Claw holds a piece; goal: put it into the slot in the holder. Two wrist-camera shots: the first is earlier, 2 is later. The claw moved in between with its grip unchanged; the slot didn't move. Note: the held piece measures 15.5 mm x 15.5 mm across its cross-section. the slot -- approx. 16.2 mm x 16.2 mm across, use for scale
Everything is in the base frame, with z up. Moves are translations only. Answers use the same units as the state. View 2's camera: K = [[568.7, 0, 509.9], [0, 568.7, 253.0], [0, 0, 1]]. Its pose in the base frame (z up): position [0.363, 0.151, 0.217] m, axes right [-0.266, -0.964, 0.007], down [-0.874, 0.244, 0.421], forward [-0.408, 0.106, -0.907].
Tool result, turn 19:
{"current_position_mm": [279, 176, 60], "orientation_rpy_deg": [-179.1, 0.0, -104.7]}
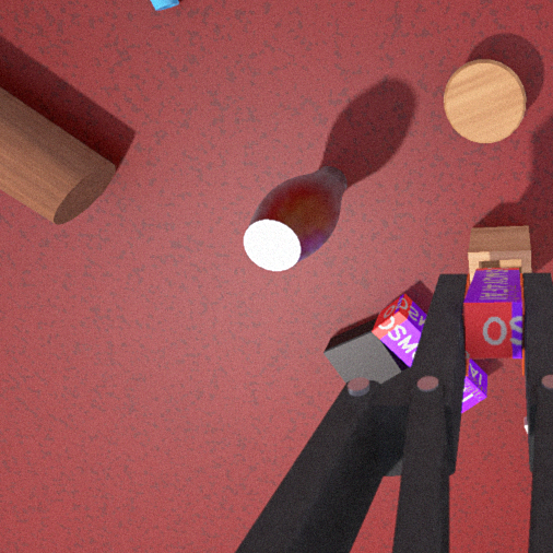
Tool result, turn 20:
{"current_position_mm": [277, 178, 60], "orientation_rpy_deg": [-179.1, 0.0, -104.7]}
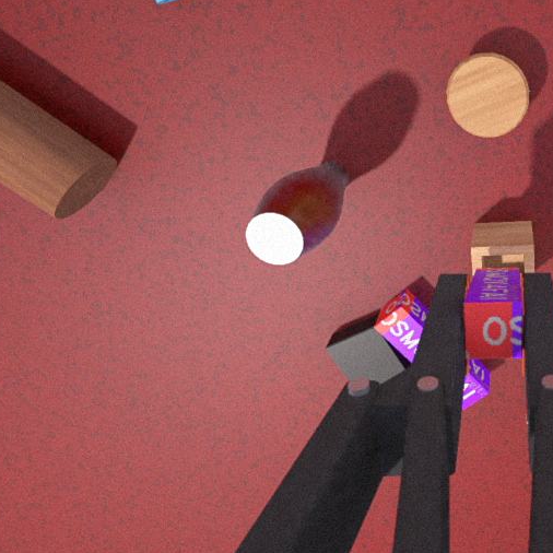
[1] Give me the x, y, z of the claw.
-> [277, 178, 60]

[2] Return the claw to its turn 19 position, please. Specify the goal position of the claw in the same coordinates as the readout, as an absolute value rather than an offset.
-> [279, 176, 60]

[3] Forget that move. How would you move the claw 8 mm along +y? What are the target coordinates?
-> [277, 186, 60]

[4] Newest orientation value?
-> [-179.1, 0.0, -104.7]
